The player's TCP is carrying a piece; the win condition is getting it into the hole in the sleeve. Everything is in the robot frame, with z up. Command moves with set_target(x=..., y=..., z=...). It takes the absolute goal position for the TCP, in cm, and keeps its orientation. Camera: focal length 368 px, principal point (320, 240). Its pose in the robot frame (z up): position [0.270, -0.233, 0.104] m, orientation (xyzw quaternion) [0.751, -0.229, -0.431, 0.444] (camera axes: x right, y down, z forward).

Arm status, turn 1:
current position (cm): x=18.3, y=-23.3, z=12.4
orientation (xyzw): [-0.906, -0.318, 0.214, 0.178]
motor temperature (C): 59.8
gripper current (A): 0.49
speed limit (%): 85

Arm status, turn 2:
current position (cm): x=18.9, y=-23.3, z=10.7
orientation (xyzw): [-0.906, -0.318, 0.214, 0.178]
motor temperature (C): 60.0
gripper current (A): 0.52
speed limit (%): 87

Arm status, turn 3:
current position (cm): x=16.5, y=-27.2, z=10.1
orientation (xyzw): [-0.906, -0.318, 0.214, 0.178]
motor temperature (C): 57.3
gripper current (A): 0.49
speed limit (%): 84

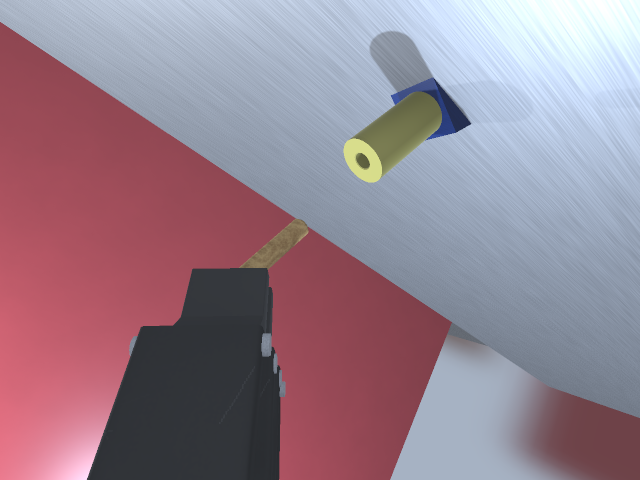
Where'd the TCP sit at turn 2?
x=18.9, y=-23.3, z=10.7
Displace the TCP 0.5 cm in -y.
set_target(x=16.5, y=-27.7, z=10.1)
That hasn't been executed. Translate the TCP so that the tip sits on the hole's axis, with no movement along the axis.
set_target(x=16.2, y=-26.9, z=10.0)
